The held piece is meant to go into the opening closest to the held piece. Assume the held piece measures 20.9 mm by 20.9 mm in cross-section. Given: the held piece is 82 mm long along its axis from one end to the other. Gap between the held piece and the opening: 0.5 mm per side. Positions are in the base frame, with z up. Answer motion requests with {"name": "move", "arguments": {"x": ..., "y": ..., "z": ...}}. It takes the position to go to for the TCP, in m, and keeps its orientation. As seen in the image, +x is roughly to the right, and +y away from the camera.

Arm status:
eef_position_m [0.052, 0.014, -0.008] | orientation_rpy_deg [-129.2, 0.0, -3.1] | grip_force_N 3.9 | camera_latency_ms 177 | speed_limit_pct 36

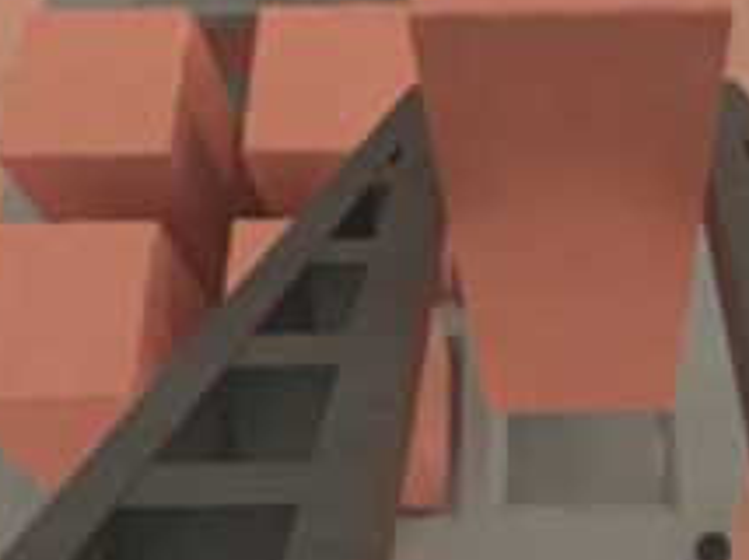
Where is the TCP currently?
[0.052, 0.014, -0.008]

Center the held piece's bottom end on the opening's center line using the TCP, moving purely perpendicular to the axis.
{"name": "move", "arguments": {"x": 0.052, "y": 0.014, "z": -0.008}}

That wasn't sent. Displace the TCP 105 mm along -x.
{"name": "move", "arguments": {"x": -0.053, "y": 0.014, "z": -0.008}}
